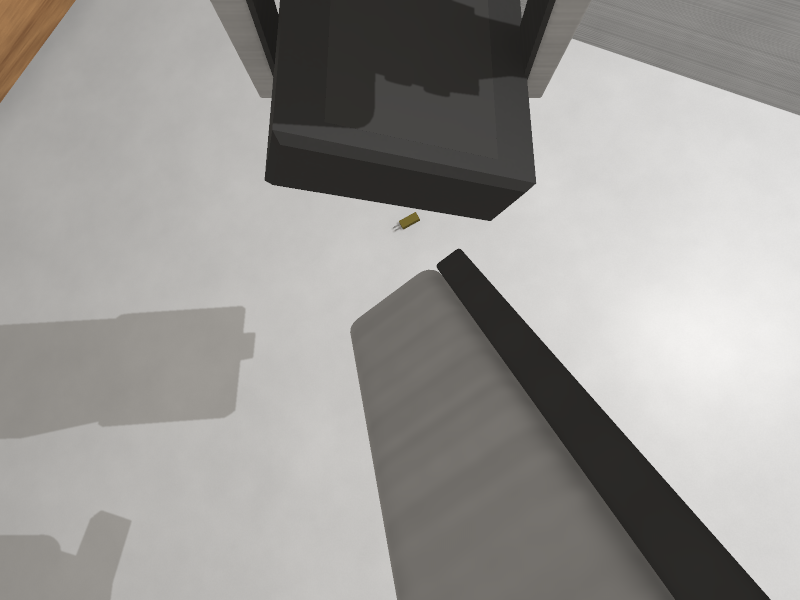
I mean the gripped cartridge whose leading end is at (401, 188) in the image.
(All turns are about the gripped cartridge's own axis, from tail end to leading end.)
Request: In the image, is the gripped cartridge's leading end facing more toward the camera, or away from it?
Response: Toward

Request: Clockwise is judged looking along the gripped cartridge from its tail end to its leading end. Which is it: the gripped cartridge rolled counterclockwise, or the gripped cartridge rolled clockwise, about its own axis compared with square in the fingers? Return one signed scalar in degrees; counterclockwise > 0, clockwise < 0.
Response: 20
